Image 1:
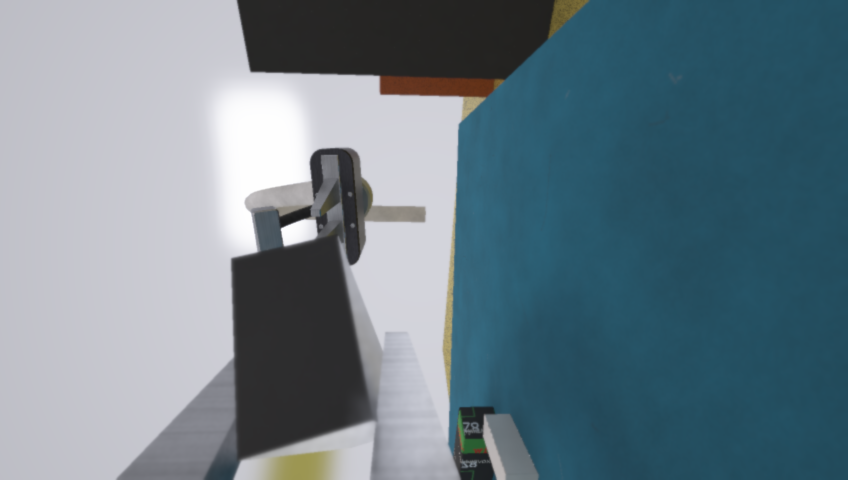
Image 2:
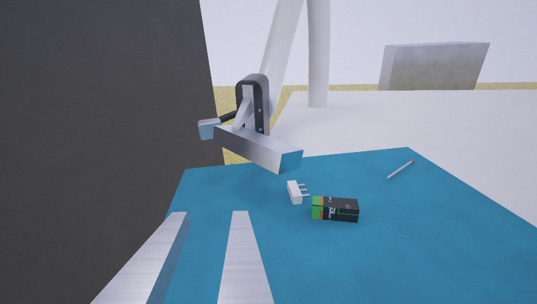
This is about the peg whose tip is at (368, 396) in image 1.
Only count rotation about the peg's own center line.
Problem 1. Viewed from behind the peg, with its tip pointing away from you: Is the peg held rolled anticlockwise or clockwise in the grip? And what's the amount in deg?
anticlockwise, 14 degrees
